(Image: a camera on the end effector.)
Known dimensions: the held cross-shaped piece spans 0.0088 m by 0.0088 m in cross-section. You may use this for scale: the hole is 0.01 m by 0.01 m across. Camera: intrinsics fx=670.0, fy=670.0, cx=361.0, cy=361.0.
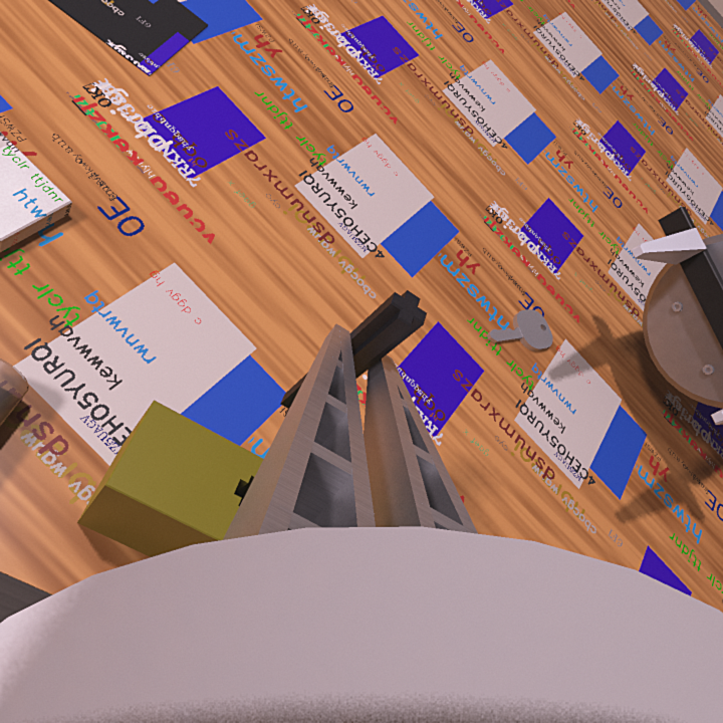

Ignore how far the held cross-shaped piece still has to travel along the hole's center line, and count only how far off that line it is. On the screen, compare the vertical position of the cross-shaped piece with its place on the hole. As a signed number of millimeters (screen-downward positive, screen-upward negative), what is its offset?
-21.8 mm
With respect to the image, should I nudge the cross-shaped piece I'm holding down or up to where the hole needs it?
down
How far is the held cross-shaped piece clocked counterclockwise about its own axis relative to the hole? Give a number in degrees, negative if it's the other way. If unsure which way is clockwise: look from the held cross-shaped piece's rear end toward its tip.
0
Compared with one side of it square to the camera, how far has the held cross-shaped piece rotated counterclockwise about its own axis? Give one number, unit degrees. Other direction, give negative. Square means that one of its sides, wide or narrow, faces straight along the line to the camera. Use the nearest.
22
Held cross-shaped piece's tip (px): (294, 407)
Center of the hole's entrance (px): (252, 494)
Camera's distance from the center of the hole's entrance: 19.8 cm
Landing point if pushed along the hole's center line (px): (271, 426)
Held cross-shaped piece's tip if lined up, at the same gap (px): (275, 477)
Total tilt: 0°
